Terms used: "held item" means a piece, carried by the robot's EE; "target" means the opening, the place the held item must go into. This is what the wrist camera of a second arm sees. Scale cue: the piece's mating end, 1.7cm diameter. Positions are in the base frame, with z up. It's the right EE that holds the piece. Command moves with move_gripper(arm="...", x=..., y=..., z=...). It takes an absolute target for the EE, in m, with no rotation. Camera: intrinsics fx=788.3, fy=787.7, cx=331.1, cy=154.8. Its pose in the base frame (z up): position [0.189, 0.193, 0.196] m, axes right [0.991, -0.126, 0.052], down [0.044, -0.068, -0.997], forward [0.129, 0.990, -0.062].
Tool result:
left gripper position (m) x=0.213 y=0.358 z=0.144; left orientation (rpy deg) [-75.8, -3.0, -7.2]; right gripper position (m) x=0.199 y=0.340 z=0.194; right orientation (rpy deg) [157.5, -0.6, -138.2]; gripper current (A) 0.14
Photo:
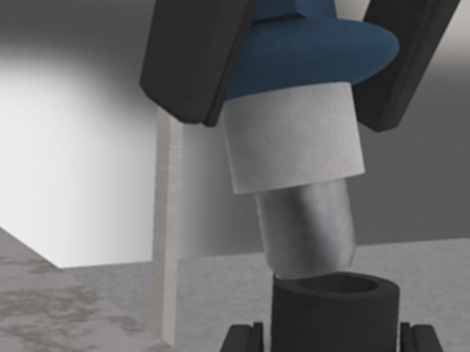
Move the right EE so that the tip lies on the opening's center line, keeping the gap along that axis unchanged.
move_gripper(arm="right", x=0.206, y=0.355, z=0.194)

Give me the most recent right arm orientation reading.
[157.5, -0.6, -138.2]
